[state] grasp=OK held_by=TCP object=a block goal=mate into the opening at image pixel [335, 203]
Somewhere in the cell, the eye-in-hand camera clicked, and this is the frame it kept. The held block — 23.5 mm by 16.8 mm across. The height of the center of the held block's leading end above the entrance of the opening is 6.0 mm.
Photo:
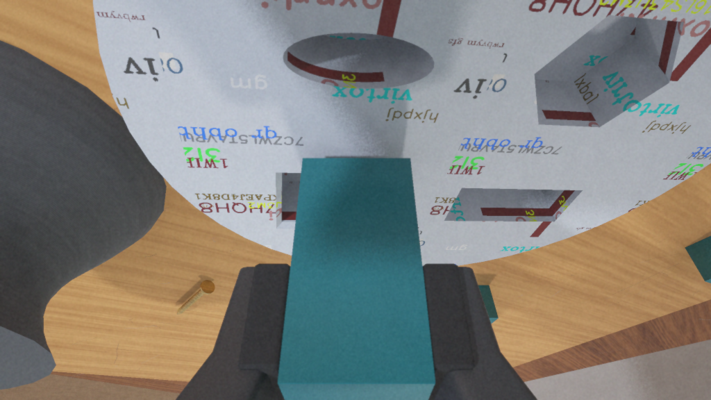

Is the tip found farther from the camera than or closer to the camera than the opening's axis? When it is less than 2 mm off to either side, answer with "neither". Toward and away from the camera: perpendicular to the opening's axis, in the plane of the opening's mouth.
closer
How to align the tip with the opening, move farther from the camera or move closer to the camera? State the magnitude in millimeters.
15.7 mm farther
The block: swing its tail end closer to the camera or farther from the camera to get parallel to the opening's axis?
farther
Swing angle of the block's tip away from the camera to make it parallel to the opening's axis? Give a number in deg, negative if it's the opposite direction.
-4.3
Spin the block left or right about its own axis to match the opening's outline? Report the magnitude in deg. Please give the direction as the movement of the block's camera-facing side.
7.8° right
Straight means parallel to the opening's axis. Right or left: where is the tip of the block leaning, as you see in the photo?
right
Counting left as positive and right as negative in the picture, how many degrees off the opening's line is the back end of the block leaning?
4.7°
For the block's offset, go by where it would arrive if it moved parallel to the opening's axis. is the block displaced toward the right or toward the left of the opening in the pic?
toward the right
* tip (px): (356, 183)
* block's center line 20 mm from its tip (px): (356, 256)
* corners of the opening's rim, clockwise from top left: (281, 176), (396, 179), (380, 226), (281, 225)
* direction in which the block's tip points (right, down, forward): [0.00, -0.77, 0.64]
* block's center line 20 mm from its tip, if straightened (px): (364, 259)
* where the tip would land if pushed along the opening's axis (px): (354, 164)
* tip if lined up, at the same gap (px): (337, 222)
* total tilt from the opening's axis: 6.3°
